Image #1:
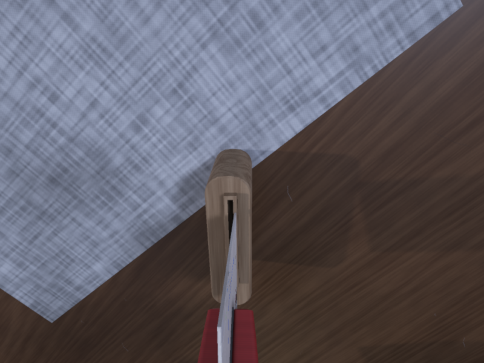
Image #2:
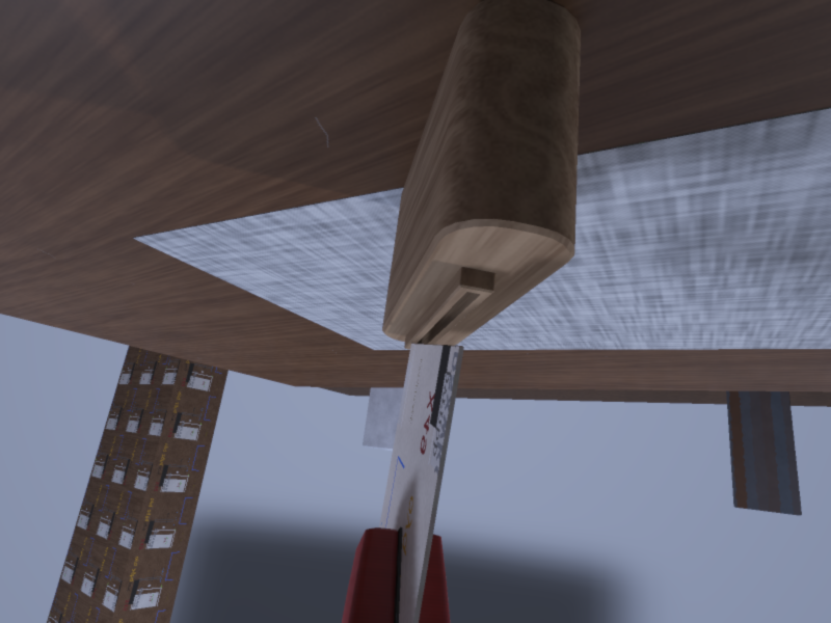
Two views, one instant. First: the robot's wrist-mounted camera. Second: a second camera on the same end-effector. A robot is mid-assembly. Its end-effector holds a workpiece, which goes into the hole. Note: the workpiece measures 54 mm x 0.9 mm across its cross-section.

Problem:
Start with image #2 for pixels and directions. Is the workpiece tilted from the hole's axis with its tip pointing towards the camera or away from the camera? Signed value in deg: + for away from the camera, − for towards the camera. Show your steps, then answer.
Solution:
If it were straight, the workpiece would be seen about 77° from end-on
It's seen about 89° from end-on
Its back end leans 89 - 77 = 12° away from the camera, so its tip points towards the camera
Answer: -12

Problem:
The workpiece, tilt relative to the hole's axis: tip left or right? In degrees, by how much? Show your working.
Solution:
Tip at (431, 344)
30 mm back along its center line: (409, 475)
If it were straight, that would be at (416, 480)
The difference has a component of 8.1 px left
At about 4.55 px/mm, that's 8.1 / 4.55 = 1.8 mm
Its back end leans asin(1.8 / 30) = 3° that way, so its tip points right
Answer: 3 deg right

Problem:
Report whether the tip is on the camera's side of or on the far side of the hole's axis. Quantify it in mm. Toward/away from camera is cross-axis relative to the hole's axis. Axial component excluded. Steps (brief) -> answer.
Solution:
Image #2: tip at (431, 344), hole at (438, 327)
Image #1: tip at (235, 260), hole at (231, 245)
Let g be the gap along the axis, d the offset away from image #2's camera, and s the offset to the right in image #2
s ≈ -1.2 mm
In image #2 it looks 4.1 mm out along the axis: 0.96 g + 0.27 d = 4.1
In image #1 it looks 7.8 mm out along the axis: 0.59 g - 0.76 d + 0.26 s = 7.8
Solving: g = 6.0 mm, d = -6.0 mm
Answer: 6.0 mm to the camera's side

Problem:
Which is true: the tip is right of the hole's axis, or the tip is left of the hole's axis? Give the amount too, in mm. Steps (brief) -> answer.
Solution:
Tip at (431, 344), hole at (438, 327)
Gap along the axis ≈ 5.9 mm
Pushed straight in, it lands at (434, 319)
Its miss has a component of 5.2 px left
Scale that way ≈ 4.17 px/mm
Offset = 5.2 / 4.17 = 1.2 mm
Answer: 1.2 mm left
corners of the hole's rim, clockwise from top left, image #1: (227, 199), (233, 199), (235, 285), (230, 284)
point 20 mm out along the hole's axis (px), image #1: (228, 270)
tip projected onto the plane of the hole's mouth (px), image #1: (236, 253)

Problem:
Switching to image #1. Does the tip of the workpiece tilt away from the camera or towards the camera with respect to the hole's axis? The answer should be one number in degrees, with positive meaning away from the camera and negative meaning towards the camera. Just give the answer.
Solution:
13

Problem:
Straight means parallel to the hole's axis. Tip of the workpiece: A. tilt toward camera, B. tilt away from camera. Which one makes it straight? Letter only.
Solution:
A
